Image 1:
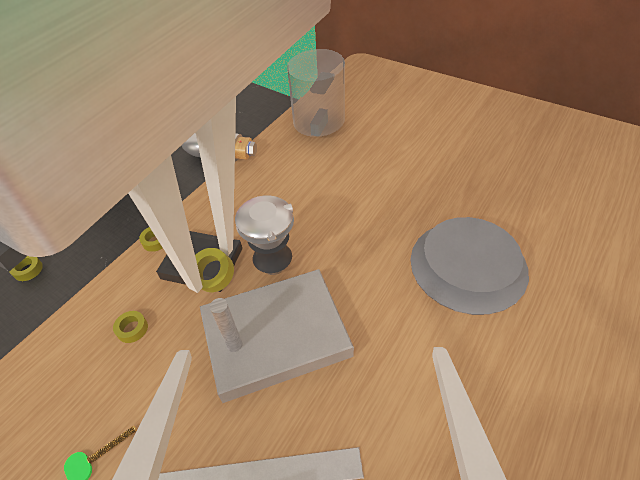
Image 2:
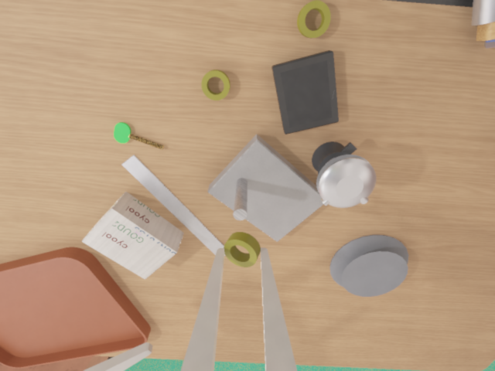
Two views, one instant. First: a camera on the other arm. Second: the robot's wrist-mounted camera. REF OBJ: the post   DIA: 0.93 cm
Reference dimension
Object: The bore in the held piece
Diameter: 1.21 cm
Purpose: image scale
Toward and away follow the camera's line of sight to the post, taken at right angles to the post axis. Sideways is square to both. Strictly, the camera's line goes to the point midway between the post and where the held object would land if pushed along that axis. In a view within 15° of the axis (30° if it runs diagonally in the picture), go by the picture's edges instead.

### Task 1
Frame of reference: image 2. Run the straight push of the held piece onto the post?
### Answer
Not yet. Swing the held piece's back end 19.8 deg right, pivoting on its leading end. Move the held piece 4 mm left and 2 mm towards the camera. Then slide it straight on.
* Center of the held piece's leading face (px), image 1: [214, 272]
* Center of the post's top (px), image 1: [218, 305]
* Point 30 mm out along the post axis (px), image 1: [204, 271]
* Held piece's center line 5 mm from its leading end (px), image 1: [210, 269]
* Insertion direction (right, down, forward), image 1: [0.05, 0.64, 0.76]
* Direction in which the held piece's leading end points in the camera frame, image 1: [0.20, 0.37, 0.91]
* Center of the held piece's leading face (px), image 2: [244, 245]
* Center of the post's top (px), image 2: [240, 214]
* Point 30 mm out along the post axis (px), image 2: [238, 245]
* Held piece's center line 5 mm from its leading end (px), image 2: [241, 251]
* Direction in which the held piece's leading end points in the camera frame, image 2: [0.35, -0.47, 0.81]
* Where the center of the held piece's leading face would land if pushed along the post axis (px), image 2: [245, 217]
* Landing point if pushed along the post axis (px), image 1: [226, 302]
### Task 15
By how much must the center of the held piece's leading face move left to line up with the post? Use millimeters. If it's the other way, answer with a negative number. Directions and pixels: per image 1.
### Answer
4
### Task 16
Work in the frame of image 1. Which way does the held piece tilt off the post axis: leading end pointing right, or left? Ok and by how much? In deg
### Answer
Right, 15.7 deg
